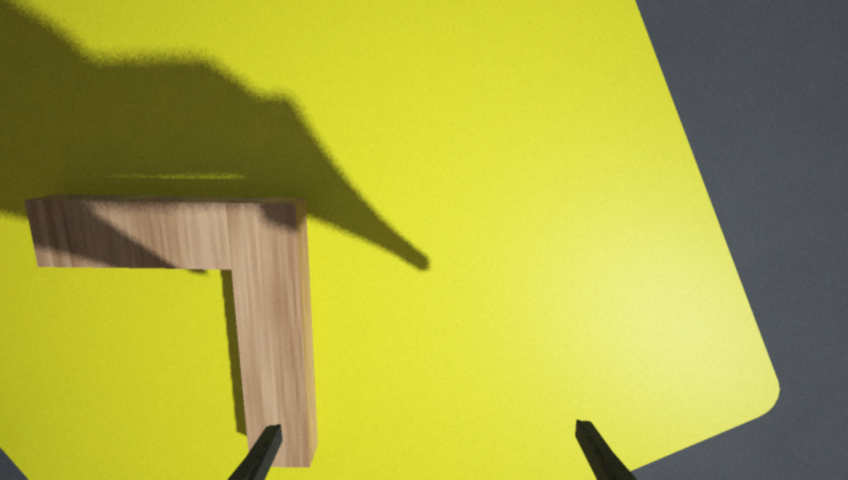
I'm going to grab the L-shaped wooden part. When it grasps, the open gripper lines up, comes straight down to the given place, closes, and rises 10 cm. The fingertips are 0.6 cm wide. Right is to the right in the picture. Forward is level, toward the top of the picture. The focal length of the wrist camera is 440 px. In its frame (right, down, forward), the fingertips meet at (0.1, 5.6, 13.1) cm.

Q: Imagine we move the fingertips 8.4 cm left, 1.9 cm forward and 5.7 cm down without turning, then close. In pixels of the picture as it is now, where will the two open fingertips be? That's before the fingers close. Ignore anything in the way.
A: (118, 299) and (328, 296)

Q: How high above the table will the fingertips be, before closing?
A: 0.8 cm

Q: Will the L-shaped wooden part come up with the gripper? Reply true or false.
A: true

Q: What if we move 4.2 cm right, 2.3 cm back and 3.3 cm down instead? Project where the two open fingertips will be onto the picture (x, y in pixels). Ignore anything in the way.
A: (423, 427) and (651, 423)

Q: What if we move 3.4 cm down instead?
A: (311, 371) and (544, 367)
